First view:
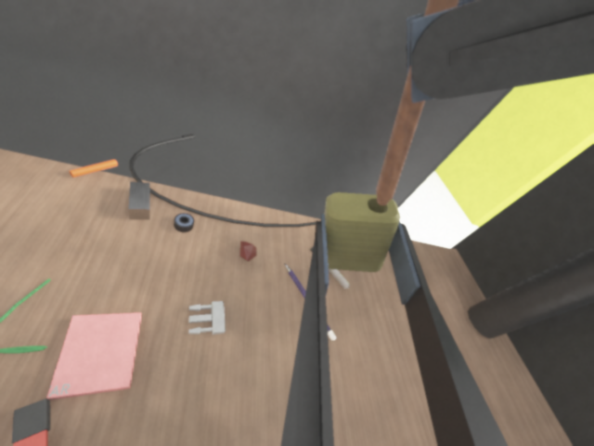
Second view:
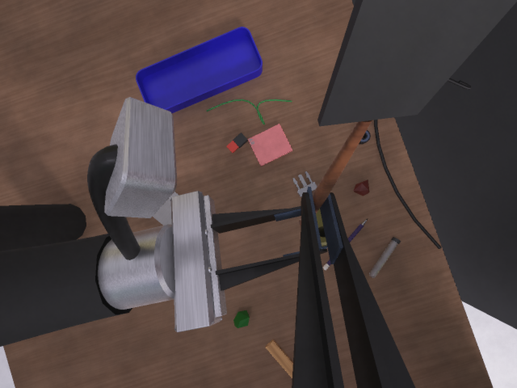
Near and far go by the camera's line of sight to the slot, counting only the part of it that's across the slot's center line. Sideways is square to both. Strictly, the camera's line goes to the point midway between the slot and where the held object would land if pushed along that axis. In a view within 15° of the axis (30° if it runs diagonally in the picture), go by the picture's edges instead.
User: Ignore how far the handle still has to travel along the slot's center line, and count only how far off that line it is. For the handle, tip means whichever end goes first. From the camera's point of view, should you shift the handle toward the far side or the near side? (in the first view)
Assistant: The far side
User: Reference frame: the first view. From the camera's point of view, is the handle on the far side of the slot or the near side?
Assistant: The near side
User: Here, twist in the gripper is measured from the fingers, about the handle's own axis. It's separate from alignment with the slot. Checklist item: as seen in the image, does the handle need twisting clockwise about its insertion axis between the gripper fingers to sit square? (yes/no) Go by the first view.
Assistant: Yes
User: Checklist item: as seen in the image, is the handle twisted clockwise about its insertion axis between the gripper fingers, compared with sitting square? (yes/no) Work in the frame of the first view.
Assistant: No
